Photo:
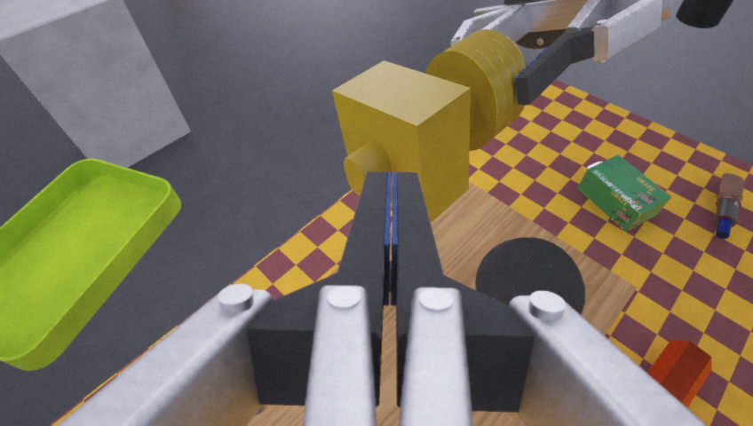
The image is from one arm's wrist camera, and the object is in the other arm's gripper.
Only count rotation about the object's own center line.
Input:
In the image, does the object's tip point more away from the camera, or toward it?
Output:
toward
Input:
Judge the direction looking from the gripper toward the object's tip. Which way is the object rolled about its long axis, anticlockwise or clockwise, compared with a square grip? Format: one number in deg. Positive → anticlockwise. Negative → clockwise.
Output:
13.4
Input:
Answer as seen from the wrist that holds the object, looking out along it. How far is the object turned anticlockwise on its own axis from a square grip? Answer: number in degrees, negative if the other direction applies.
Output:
13.4
